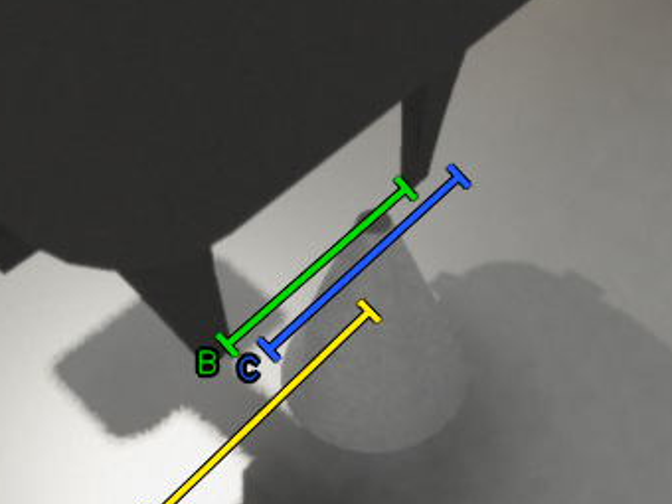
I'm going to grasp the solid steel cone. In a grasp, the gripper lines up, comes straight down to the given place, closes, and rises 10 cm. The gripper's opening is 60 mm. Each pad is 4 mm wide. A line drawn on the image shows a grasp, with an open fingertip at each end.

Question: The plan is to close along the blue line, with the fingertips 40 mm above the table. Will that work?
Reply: Yes
